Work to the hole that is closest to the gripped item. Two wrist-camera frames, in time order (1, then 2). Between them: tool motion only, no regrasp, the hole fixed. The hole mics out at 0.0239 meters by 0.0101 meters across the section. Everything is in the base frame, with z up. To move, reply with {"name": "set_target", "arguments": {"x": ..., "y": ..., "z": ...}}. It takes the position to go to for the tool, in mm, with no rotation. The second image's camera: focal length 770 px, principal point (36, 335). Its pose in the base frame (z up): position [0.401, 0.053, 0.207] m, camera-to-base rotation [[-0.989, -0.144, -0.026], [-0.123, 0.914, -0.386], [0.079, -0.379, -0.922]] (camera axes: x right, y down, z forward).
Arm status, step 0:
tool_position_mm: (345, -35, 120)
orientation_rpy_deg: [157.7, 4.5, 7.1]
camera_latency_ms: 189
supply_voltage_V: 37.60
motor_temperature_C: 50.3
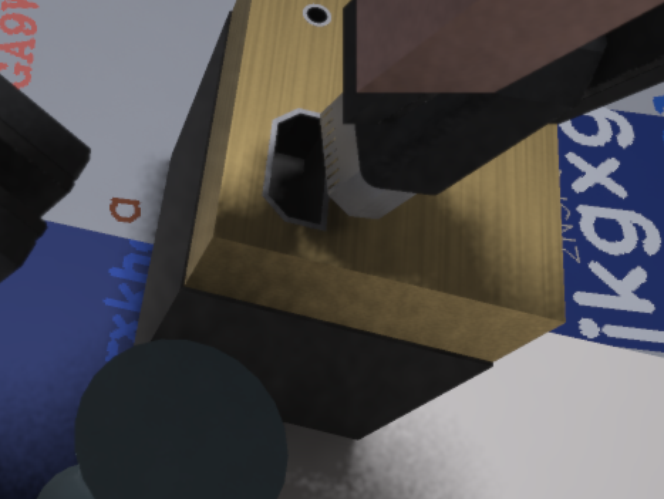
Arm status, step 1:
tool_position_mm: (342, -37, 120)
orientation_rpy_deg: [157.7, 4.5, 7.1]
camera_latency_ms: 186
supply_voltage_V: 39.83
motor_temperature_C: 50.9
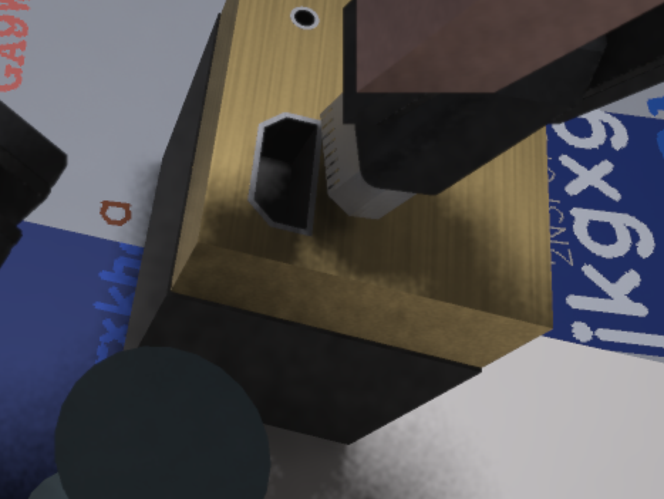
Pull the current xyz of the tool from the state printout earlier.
(342, -37, 120)
